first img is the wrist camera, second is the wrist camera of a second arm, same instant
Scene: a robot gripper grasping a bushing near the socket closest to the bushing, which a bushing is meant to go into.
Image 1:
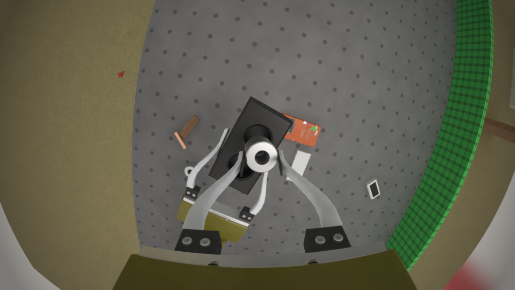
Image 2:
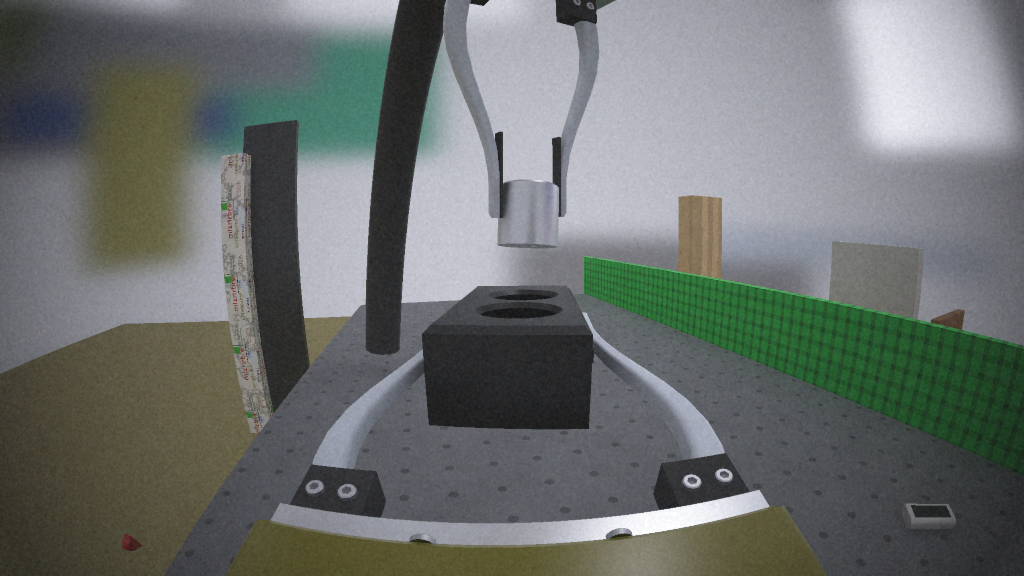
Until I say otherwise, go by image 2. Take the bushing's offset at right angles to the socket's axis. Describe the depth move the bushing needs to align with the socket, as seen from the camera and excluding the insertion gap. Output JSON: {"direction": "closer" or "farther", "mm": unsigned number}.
{"direction": "farther", "mm": 3.5}
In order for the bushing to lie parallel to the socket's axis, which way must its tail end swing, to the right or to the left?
left
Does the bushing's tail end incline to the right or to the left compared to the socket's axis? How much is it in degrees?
2° right
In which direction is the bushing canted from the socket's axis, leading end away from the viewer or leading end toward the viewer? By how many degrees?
6° toward
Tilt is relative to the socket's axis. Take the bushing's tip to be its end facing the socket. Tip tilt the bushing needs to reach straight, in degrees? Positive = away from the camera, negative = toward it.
+6°
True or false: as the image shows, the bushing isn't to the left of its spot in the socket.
True
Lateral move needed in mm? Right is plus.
-2.1 mm
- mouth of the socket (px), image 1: [257, 139]
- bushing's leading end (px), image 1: [258, 149]
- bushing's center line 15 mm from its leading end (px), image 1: [260, 153]
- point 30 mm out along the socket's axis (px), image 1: [258, 148]
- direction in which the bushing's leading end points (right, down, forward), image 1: [-0.11, -0.22, 0.97]
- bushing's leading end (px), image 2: [527, 246]
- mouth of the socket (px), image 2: [523, 294]
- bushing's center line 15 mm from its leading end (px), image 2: [528, 211]
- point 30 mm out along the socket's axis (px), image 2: [522, 226]
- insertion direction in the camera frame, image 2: [0.01, 0.99, 0.13]
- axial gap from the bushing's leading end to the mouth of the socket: 21.6 mm
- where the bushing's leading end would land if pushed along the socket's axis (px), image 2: [527, 295]
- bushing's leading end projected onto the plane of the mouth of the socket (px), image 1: [258, 143]
